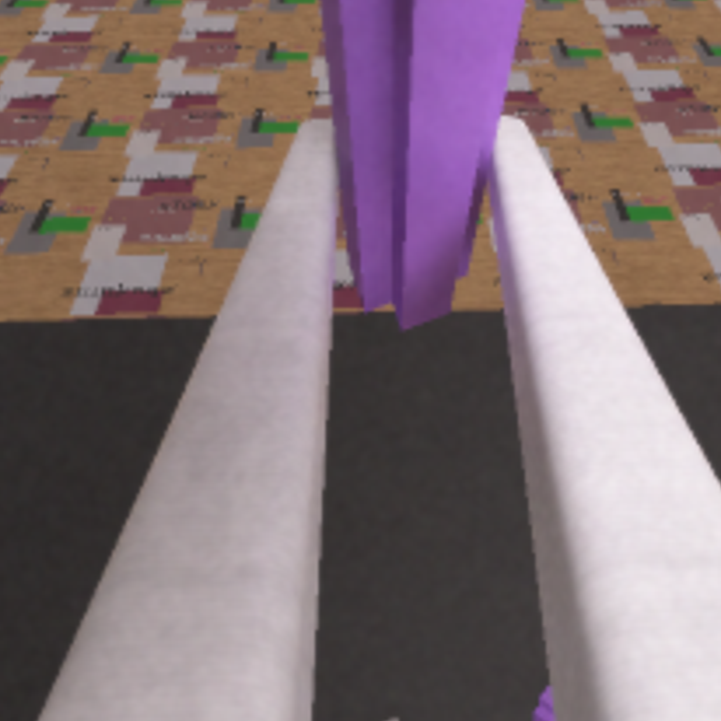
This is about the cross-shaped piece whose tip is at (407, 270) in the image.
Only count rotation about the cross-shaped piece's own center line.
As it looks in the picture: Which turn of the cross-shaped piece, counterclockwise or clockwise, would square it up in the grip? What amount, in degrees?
18.6° clockwise
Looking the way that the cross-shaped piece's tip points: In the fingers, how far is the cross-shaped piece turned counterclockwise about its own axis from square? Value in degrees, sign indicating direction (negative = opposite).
18.6
